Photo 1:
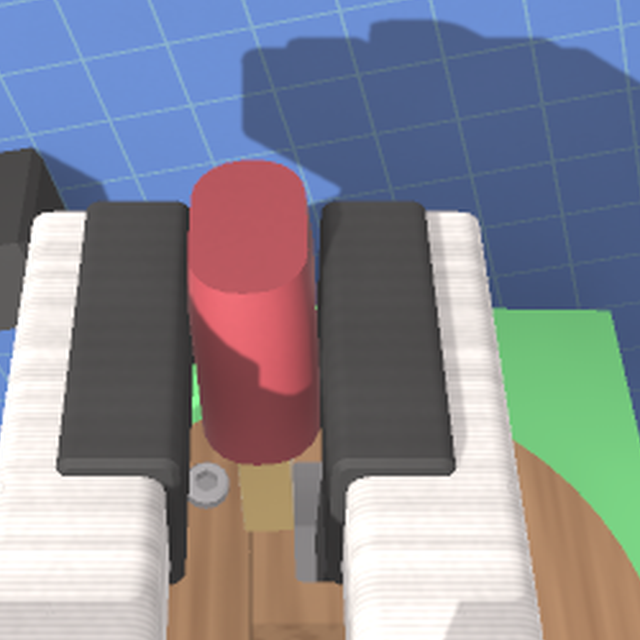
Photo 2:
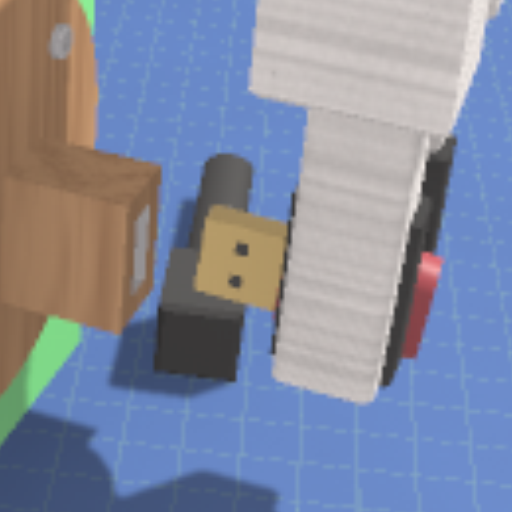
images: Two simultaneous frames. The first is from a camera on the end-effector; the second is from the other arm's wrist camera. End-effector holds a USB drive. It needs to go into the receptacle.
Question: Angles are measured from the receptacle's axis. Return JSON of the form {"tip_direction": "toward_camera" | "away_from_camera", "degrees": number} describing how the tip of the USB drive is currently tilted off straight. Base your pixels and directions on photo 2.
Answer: {"tip_direction": "toward_camera", "degrees": 6}

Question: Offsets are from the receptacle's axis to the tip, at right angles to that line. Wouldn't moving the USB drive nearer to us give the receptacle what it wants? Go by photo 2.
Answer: Yes

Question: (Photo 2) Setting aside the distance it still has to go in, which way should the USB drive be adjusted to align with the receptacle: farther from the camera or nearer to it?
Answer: Nearer

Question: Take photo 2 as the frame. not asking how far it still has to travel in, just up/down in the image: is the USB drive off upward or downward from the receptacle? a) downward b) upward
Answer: b

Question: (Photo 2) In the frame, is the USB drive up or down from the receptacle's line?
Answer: It's up from the line in the frame.
